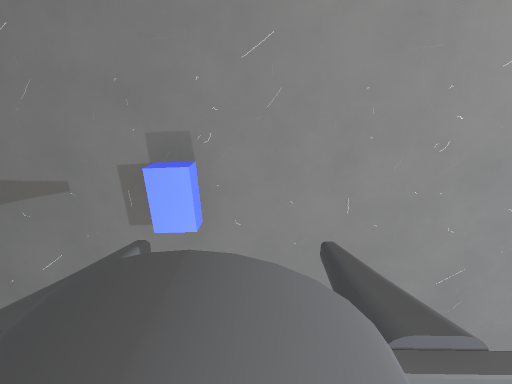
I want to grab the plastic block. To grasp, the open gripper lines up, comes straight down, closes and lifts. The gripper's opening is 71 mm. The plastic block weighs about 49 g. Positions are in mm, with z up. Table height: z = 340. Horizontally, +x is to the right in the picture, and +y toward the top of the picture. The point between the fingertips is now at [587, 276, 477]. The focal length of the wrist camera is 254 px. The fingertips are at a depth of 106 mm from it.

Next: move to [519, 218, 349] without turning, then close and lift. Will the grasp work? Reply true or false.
false
